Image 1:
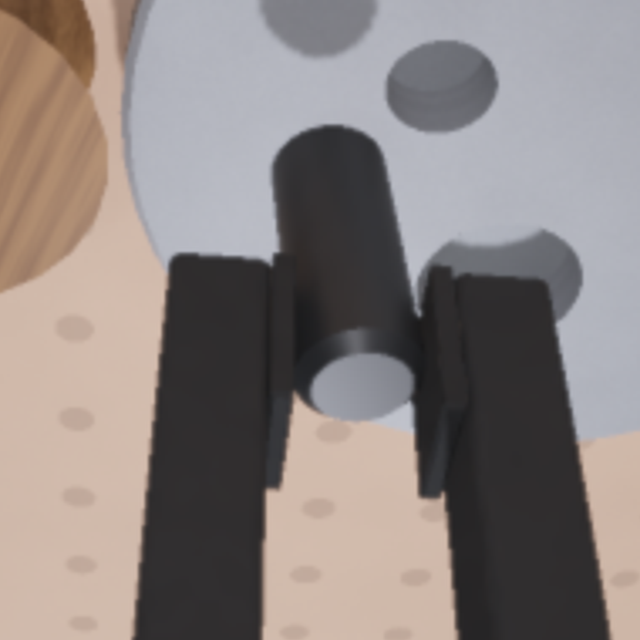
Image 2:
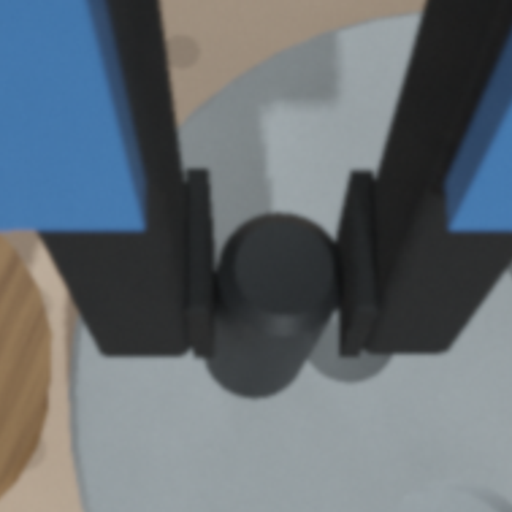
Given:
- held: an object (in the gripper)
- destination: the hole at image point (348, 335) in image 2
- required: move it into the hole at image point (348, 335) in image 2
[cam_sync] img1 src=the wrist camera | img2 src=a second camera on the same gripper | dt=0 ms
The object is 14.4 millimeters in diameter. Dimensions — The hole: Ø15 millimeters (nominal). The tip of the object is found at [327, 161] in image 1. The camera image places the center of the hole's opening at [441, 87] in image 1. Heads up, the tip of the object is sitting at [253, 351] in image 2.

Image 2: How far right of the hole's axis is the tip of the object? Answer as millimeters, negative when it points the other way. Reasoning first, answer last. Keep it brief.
Tip at [253, 351], hole at [348, 335]
Gap along the axis ≈ 10.7 mm
Pushed straight in, it lands at [250, 368]
Its miss has a component of 98.0 px left
Scale that way ≈ 6.59 px/mm
Offset = 98.0 / 6.59 = 14.9 mm
So: -14.9

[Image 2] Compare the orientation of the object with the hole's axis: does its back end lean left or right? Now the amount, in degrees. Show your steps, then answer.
Tip at [253, 351]
30 mm back along its center line: [276, 289]
If it were straight, that would be at [263, 289]
The difference has a component of 13.4 px right
At about 8.66 px/mm, that's 13.4 / 8.66 = 1.5 mm
Its back end leans asin(1.5 / 30) = 3° that way, so its tip points left
So: Right, 3 degrees

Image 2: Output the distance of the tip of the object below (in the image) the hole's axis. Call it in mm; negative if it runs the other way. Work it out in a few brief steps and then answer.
Tip at [253, 351], hole at [348, 335]
Gap along the axis ≈ 10.7 mm
Pushed straight in, it lands at [250, 368]
Its miss has a component of 36.2 px down in the image
Scale that way ≈ 6.41 px/mm
Offset = 36.2 / 6.41 = 5.6 mm
So: 5.6
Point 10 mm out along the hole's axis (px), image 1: [450, 133]
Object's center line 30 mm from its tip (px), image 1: [354, 333]
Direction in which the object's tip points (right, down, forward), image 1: [-0.08, -0.68, 0.73]
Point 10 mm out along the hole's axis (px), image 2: [357, 317]
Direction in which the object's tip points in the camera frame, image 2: [-0.17, 0.26, 0.95]
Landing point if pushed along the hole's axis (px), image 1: [323, 111]
